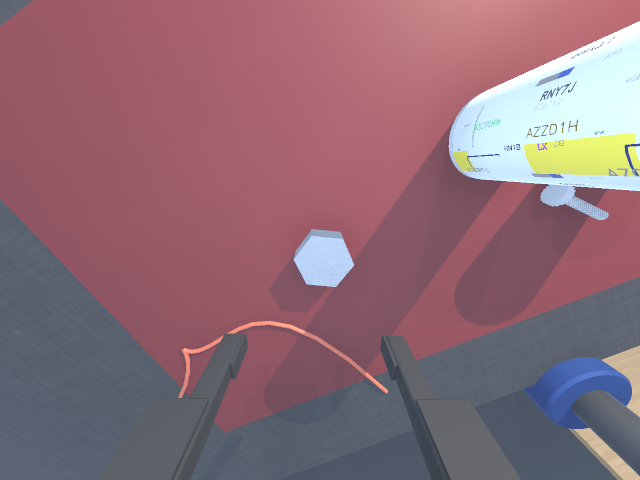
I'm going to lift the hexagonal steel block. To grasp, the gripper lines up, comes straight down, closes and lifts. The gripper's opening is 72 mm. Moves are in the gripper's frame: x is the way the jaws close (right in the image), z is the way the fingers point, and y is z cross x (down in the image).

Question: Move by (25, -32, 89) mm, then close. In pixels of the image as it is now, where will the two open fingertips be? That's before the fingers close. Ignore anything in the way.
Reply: (304, 234) and (385, 236)

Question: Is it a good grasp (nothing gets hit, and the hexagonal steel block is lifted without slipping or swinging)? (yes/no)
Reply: no
